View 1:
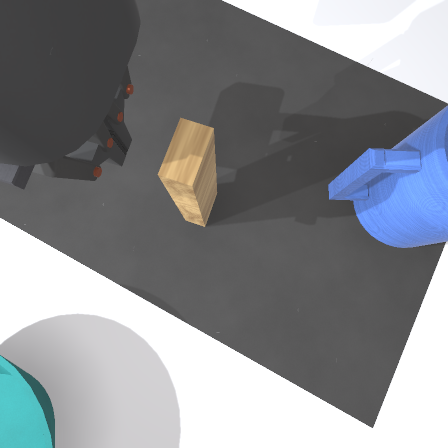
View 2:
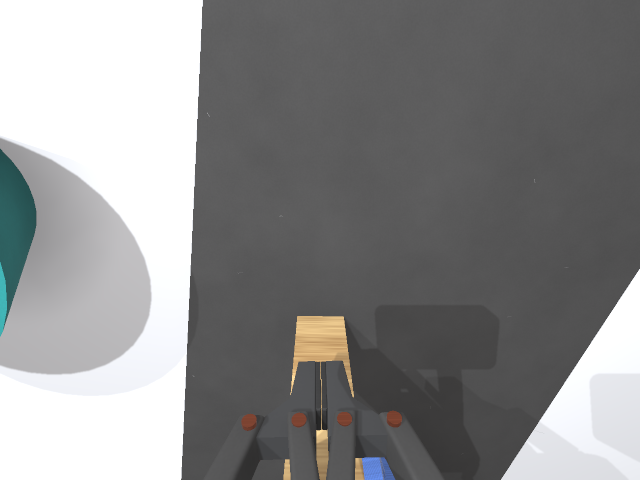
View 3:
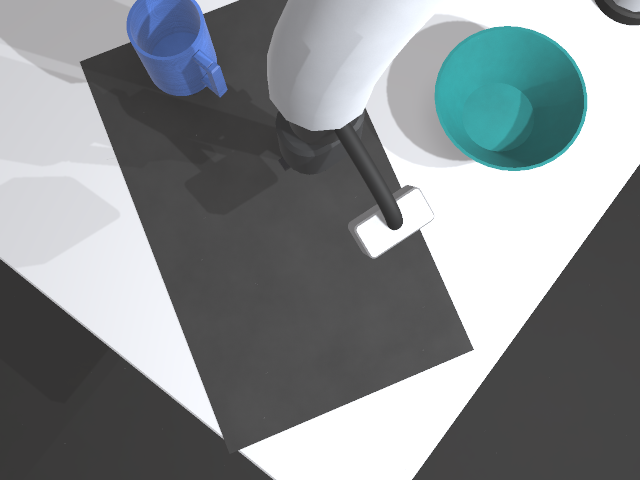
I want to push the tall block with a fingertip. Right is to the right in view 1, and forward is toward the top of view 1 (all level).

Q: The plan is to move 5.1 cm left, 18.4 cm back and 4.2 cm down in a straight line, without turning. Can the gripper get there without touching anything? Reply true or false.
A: false
